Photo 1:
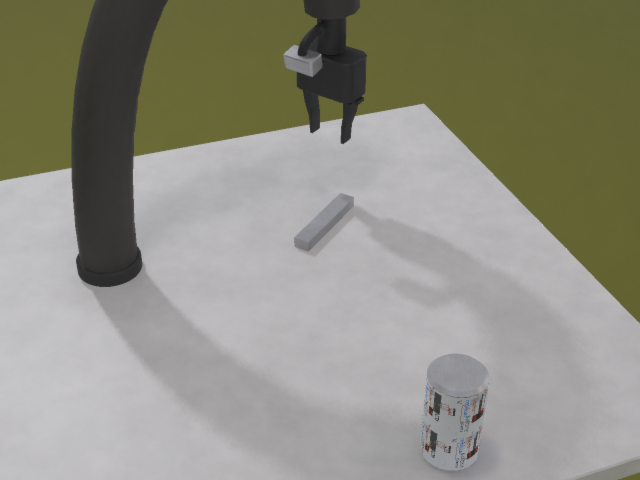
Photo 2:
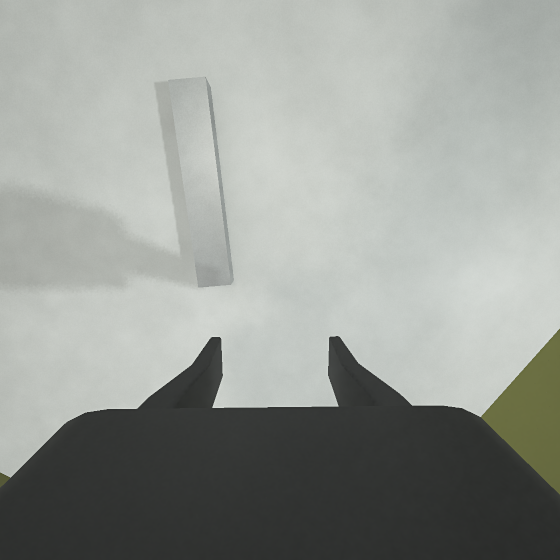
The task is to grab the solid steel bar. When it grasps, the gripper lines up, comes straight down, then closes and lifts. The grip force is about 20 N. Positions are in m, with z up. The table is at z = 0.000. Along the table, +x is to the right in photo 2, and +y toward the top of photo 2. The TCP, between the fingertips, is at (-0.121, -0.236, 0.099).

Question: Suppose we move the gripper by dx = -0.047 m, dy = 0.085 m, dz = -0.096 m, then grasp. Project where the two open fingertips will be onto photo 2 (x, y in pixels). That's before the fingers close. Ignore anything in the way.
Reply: (174, 189) and (244, 189)

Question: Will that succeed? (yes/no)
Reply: yes

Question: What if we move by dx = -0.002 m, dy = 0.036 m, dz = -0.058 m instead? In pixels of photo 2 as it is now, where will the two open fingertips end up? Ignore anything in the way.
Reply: (231, 263) and (311, 263)

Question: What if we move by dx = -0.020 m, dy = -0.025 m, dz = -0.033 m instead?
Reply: (200, 371) and (285, 370)

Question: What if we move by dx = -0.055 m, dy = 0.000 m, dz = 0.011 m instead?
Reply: (92, 370) and (208, 369)

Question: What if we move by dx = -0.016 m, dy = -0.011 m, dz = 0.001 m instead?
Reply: (190, 379) and (295, 378)

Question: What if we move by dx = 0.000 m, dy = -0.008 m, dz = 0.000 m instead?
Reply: (222, 372) and (328, 371)

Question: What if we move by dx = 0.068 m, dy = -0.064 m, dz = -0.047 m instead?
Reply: (338, 413) and (413, 413)

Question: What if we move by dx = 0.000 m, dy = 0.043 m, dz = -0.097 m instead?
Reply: (241, 246) and (308, 246)

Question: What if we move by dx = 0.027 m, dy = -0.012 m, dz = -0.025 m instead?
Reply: (277, 356) and (366, 355)
